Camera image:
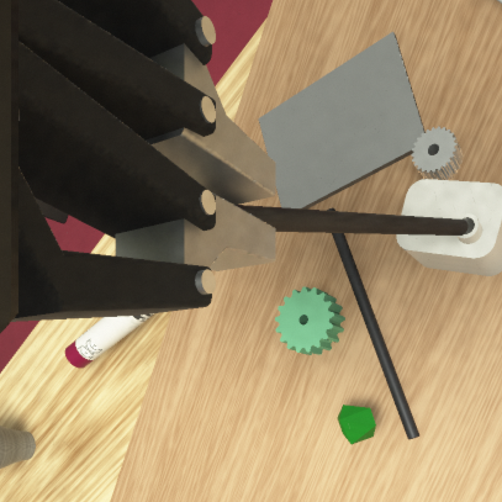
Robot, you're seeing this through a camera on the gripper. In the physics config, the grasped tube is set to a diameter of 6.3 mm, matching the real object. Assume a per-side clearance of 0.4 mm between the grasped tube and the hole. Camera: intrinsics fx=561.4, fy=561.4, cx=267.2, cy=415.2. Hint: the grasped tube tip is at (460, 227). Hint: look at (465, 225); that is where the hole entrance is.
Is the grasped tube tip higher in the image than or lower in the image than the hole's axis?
lower

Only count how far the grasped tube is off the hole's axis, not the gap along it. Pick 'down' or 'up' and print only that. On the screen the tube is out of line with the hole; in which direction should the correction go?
up

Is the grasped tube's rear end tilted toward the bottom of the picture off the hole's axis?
yes

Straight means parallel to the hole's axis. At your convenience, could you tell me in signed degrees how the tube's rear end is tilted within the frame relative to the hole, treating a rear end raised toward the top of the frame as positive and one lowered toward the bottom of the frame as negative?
-12°
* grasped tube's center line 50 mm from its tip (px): (390, 224)
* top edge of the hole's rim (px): (465, 217)
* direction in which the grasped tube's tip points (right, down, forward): [0.71, -0.21, 0.68]
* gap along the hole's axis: 10.3 mm
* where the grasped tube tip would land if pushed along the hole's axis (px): (465, 234)
